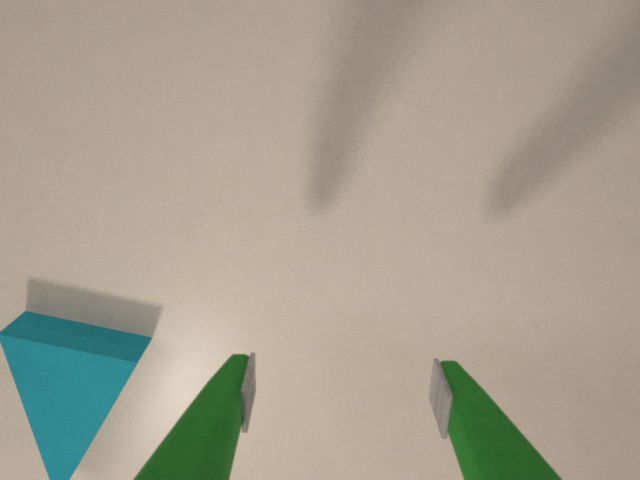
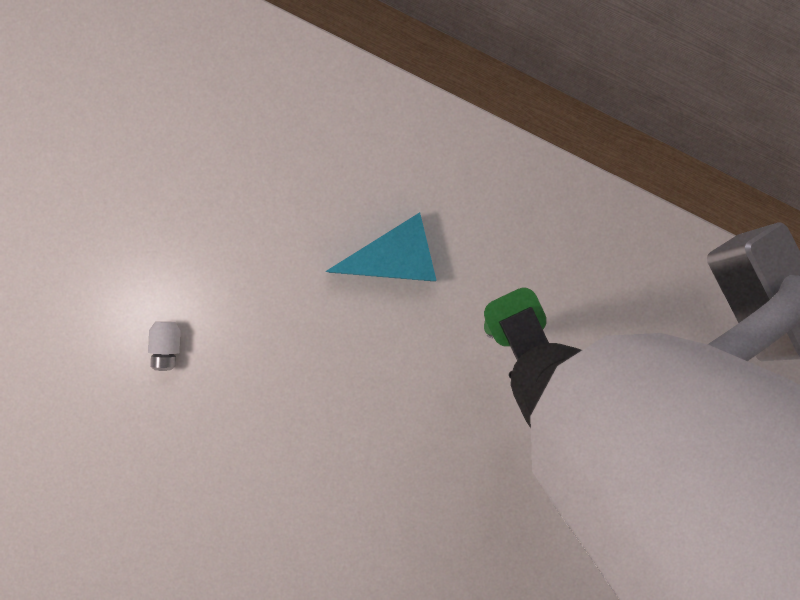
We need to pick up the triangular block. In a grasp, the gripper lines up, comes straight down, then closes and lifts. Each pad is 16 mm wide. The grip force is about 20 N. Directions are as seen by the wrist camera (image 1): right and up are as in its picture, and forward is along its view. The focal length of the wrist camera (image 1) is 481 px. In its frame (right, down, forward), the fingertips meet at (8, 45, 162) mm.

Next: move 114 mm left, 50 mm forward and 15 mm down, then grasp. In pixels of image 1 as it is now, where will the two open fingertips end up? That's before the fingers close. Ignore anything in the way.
(12, 375) and (145, 380)

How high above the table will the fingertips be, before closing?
12 mm

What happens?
It's held firmly, and lifts cleanly.

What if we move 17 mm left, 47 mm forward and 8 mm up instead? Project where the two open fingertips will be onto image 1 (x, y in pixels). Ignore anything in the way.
(231, 324) and (367, 328)

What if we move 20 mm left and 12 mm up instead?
(195, 335) and (370, 341)
